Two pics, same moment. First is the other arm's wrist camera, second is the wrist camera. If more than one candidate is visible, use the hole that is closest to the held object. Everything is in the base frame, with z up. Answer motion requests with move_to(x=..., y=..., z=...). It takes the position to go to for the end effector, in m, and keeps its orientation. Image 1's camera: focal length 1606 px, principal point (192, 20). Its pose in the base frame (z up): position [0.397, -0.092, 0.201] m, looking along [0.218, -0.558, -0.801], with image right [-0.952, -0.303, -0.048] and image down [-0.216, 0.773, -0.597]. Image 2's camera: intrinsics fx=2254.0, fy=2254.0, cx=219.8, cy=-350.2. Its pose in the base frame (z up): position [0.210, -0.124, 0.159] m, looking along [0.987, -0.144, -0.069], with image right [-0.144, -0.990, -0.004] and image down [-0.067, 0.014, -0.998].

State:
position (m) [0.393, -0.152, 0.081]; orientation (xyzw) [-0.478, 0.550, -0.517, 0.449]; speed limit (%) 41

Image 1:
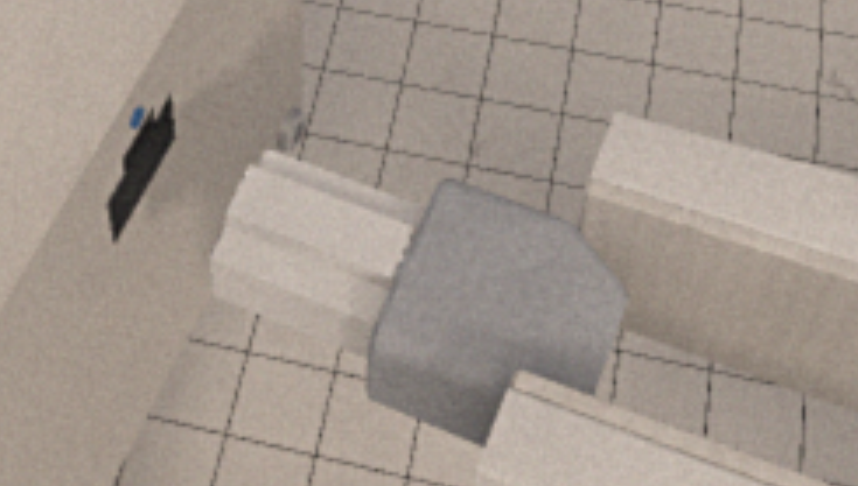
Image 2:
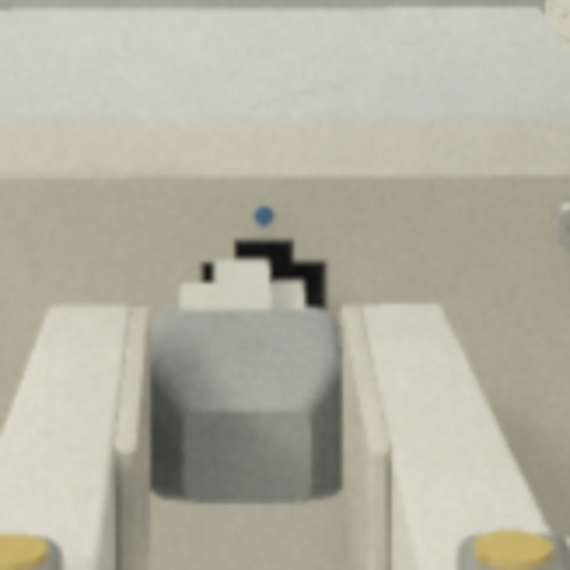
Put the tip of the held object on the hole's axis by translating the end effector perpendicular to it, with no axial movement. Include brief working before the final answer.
Now at [0.393, -0.152, 0.081]
Move by [0.000, -0.002, -0.002]
x: 0.393 + 0.000 = 0.393
y: -0.152 - 0.002 = -0.154
z: 0.081 - 0.002 = 0.079
Answer: move_to(x=0.393, y=-0.154, z=0.079)
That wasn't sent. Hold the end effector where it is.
move_to(x=0.393, y=-0.152, z=0.081)
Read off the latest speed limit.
41%
